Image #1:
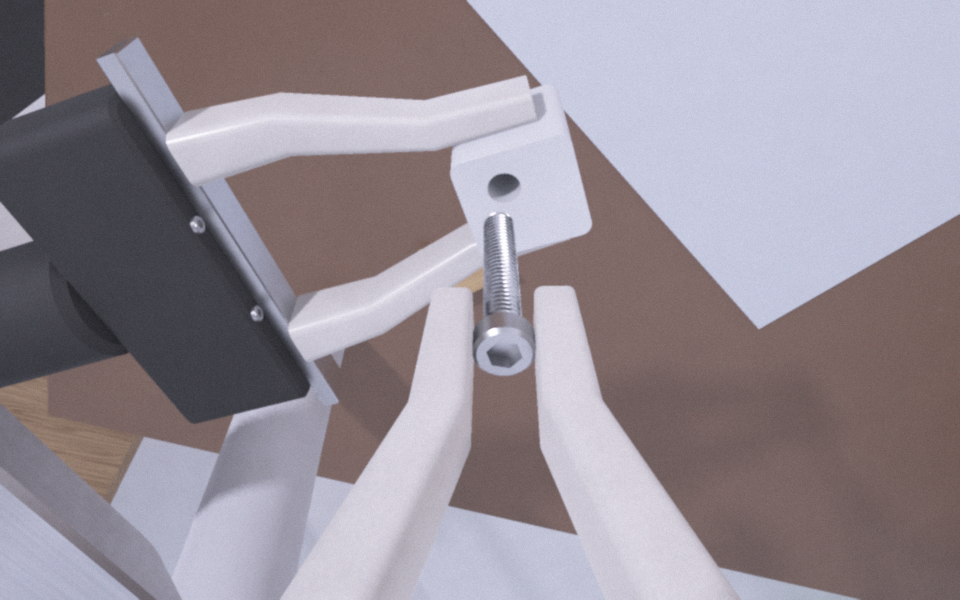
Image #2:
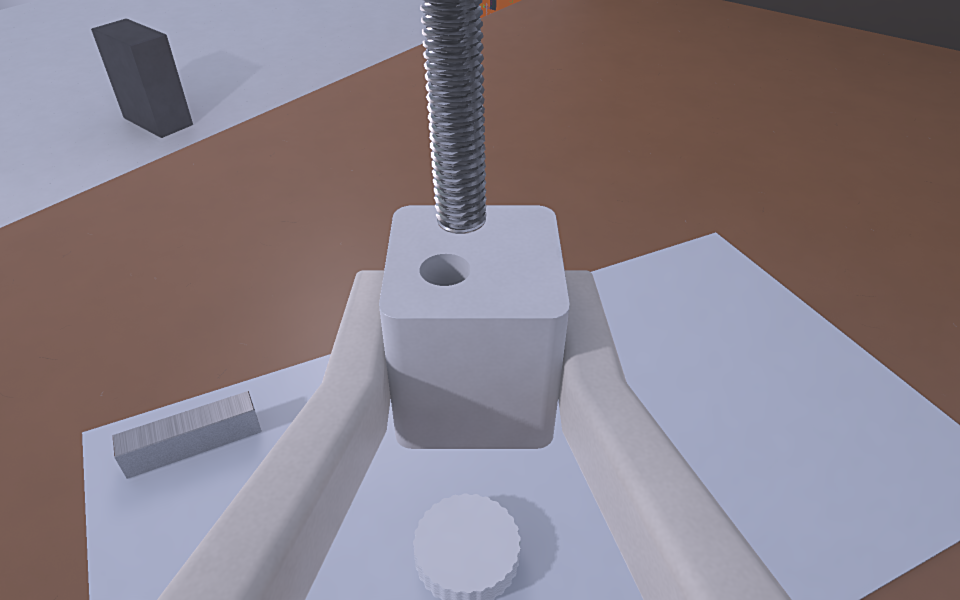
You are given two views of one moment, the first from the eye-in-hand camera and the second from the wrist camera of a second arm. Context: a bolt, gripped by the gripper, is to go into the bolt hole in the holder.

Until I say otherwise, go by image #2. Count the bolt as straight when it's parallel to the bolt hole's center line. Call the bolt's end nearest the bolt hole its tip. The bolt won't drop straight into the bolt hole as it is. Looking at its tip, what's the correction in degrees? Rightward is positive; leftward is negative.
-2°

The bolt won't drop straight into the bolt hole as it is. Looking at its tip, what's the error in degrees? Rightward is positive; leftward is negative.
+2°

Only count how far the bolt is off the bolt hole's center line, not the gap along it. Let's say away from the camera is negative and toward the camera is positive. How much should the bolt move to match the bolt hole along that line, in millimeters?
-3 mm

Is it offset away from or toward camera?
Toward

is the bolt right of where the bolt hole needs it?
yes

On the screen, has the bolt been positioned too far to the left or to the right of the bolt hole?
It has been positioned too far to the right.

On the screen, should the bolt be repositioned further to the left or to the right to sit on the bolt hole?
It should be repositioned further to the left.
